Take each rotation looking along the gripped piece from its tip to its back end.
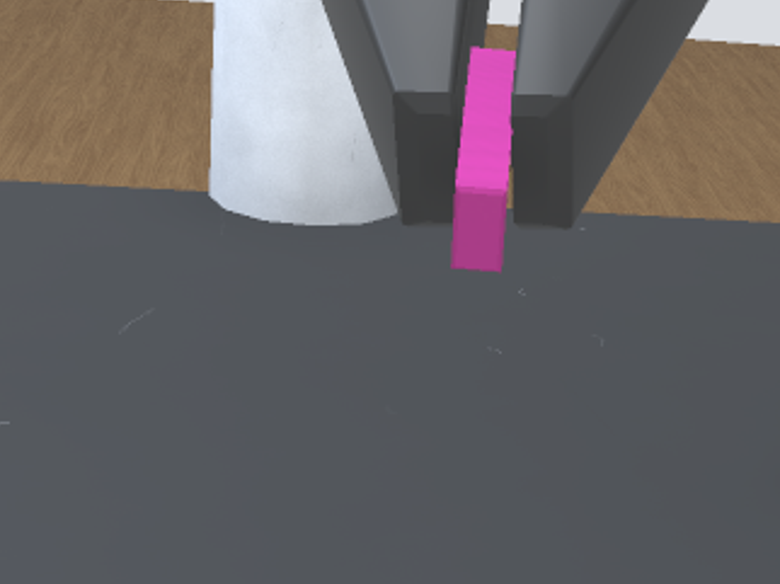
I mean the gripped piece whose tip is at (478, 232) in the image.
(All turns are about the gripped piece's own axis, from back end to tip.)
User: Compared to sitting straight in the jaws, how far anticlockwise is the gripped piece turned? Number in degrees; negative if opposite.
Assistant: -4.8

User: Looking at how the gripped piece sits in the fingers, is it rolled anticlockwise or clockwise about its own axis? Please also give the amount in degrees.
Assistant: 4.8 deg clockwise

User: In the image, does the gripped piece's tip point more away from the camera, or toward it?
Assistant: Toward
